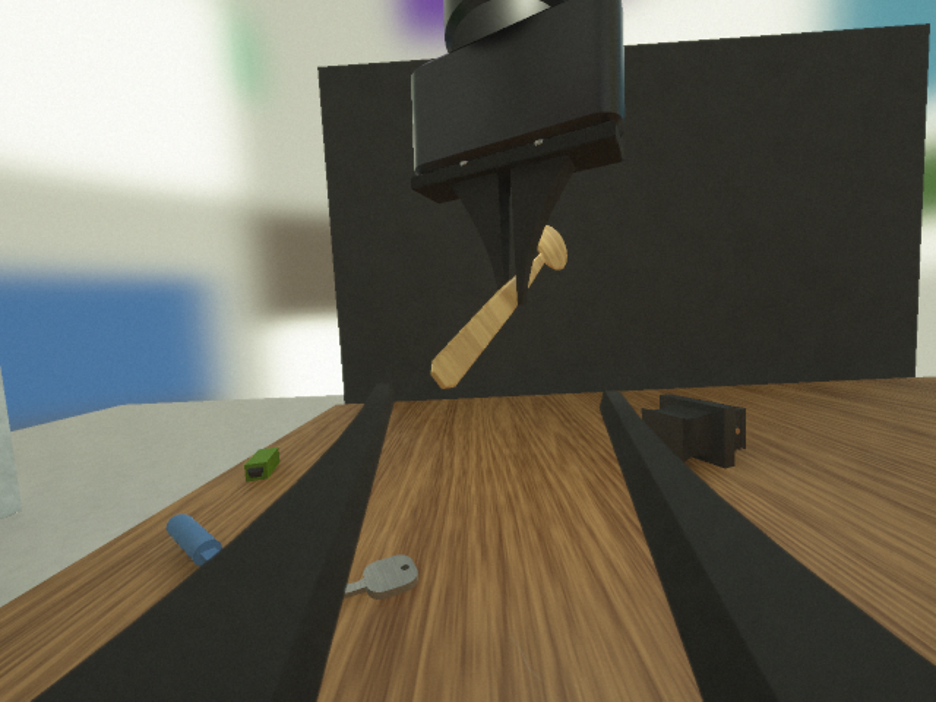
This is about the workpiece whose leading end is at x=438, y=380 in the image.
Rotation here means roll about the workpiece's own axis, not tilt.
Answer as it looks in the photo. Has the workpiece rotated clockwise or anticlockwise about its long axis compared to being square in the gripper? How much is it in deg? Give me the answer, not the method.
anticlockwise, 24°

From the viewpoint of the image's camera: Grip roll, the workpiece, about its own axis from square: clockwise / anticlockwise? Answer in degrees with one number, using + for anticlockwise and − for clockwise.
24

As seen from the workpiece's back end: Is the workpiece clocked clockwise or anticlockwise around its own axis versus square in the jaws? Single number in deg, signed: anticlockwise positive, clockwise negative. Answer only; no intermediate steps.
-24
